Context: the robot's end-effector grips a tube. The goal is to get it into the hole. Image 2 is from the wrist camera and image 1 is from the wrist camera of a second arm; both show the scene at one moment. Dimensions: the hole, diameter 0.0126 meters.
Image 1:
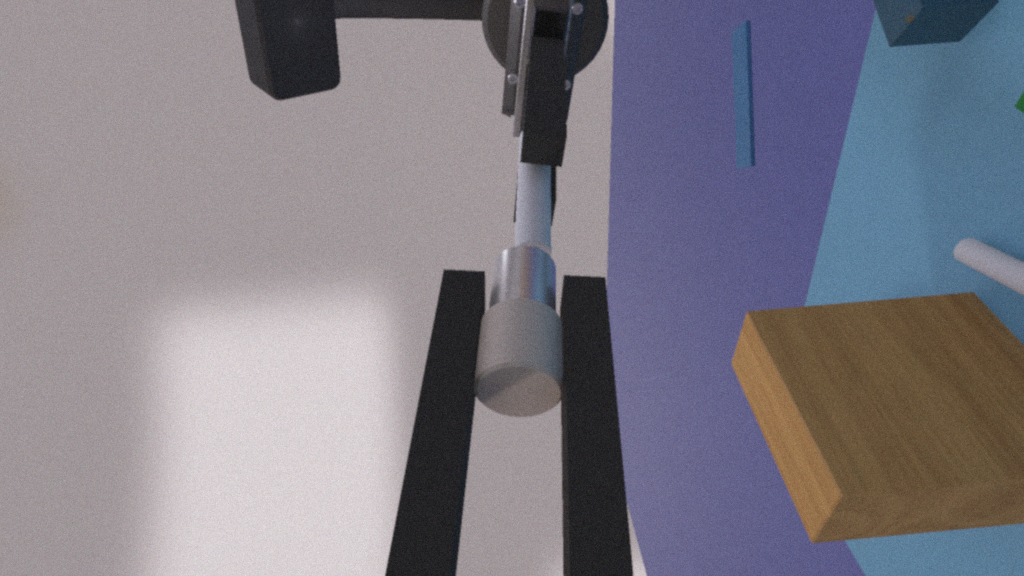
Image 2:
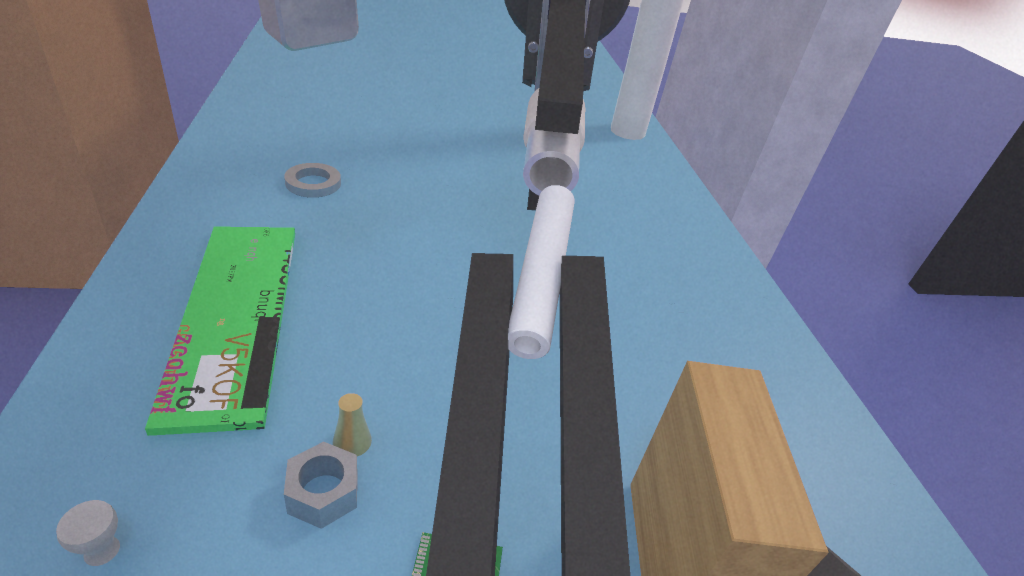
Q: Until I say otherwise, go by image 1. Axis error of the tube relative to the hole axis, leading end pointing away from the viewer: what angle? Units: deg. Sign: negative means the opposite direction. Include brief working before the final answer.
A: Leading end at [532, 254]
30 mm back along its center line: [534, 184]
If it were straight, that would be at [534, 191]
The difference has a component of 6.4 px toward the viewer
At about 2.7 px/mm, that's 6.4 / 2.7 = 2.4 mm
Its back end leans asin(2.4 / 30) = 5° that way, so its leading end points away from the viewer
Answer: 5
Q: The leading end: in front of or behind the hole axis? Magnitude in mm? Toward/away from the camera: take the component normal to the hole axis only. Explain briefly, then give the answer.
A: Image 1: leading end at [532, 254], hole at [524, 269]
Image 2: leading end at [556, 200], hole at [550, 175]
Let g be the gap along the axis, d the offset away from image 1's camera, and s the offset to the right in image 1
s ≈ 2.0 mm
In image 1 it looks 4.4 mm out along the axis: 0.67 g - 0.74 d + 0.01 s = 4.4
In image 2 it looks 2.2 mm across the axis (right is positive): 1.0 d - 0.05 s = 2.2
Solving: g = 9.1 mm, d = 2.3 mm
Answer: 2.3 mm behind
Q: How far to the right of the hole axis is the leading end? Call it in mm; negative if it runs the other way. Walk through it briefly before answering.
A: Leading end at [532, 254], hole at [524, 269]
Gap along the axis ≈ 9.1 mm
Pushed straight in, it lands at [531, 276]
Its miss has a component of 7.7 px to the right
Scale that way ≈ 3.8 px/mm
Offset = 7.7 / 3.8 = 2.0 mm
Answer: 2.0
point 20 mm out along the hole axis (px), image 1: [526, 222]
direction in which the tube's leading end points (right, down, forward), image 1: [-0.04, 0.75, -0.66]
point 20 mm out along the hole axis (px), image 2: [547, 217]
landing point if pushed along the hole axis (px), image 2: [558, 181]
